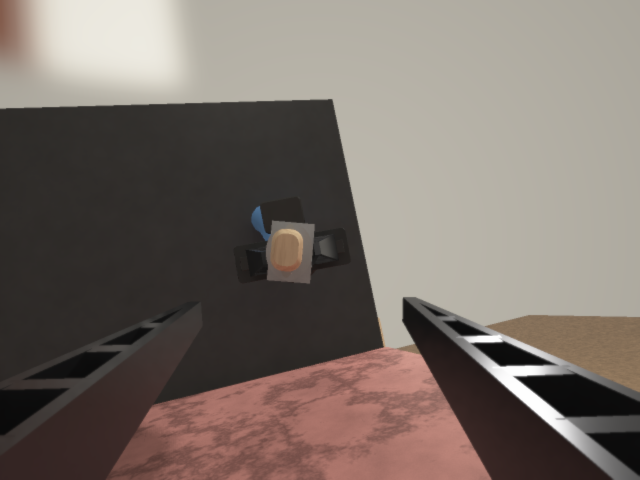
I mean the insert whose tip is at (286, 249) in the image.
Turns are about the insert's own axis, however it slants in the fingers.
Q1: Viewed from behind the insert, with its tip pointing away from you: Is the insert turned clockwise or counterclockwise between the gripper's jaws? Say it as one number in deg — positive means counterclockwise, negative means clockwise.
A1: 15
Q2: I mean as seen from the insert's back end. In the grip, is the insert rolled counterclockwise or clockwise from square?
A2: counterclockwise
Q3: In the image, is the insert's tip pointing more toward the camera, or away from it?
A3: toward
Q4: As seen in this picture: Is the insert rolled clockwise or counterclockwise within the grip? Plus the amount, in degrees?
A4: 15° clockwise
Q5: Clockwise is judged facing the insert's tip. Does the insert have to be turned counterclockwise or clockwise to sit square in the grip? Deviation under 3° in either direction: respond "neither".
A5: counterclockwise
